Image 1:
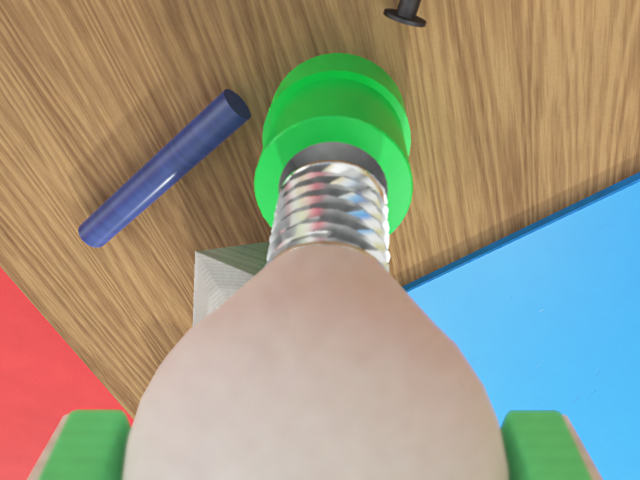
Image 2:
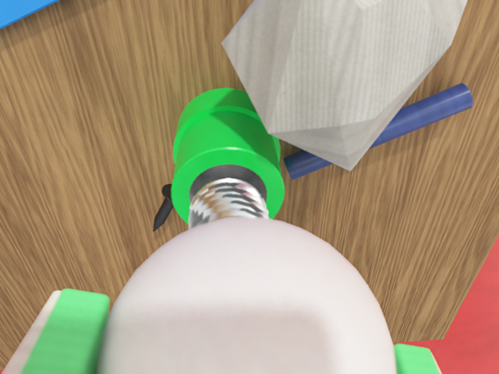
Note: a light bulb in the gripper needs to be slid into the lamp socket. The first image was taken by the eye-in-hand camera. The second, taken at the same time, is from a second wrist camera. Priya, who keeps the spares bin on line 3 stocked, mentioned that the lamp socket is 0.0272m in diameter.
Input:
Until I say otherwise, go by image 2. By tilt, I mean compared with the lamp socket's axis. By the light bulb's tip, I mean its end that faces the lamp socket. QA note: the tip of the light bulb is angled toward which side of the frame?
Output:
Left
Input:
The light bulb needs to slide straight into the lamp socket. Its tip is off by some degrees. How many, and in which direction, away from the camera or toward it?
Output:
11 degrees, away from the camera.
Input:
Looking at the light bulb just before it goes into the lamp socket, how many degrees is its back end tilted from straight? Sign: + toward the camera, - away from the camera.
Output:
+11°
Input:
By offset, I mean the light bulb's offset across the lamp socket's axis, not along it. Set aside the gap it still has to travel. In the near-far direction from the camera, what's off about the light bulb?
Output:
It's too far from the camera.
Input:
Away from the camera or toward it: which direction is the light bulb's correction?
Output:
Toward the camera.
